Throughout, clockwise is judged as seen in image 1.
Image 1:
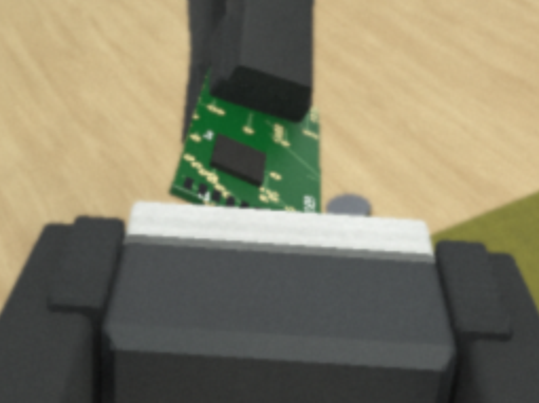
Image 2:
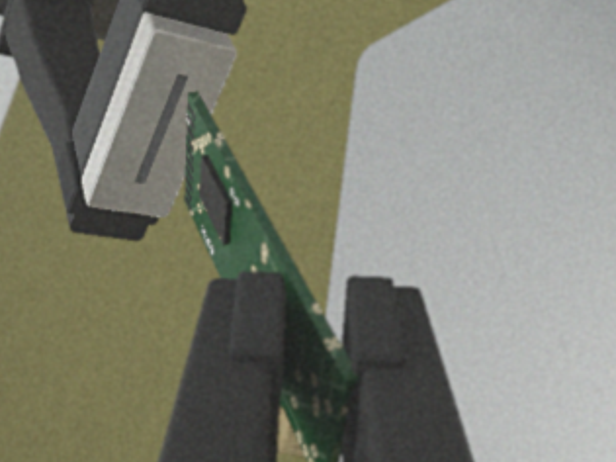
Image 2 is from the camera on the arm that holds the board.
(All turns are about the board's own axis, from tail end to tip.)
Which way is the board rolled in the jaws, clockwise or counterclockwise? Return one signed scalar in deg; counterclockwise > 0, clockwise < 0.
3

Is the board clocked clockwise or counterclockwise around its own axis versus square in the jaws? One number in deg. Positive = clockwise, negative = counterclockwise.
-3
